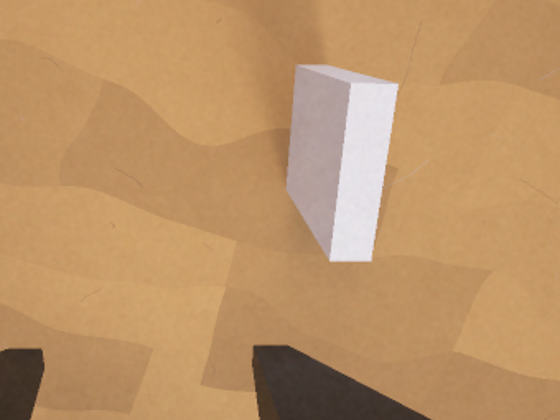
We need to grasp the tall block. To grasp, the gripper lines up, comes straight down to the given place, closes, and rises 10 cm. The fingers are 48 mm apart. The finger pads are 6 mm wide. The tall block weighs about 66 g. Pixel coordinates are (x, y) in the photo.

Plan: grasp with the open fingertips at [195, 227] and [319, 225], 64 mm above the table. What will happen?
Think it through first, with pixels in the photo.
Way in: a finger hits the tall block at [339, 247].
Answer: A finger hits the tall block on the way in.
